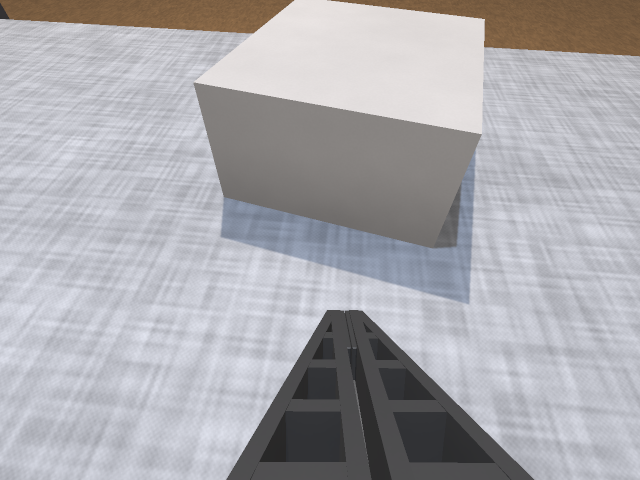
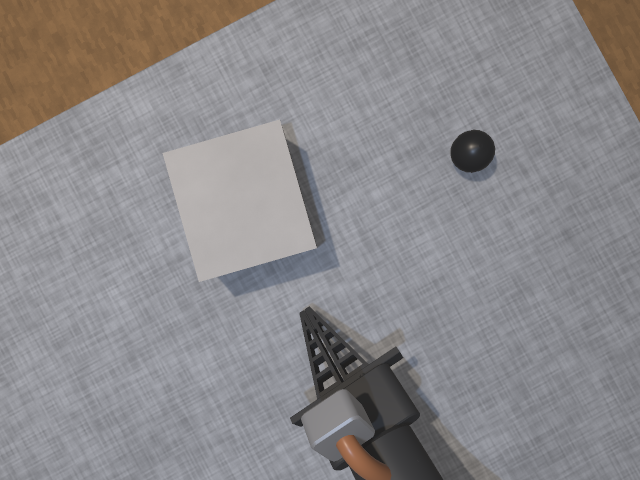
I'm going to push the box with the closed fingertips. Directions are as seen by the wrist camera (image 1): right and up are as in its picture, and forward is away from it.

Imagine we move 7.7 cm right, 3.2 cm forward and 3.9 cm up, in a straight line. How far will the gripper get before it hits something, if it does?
All the way
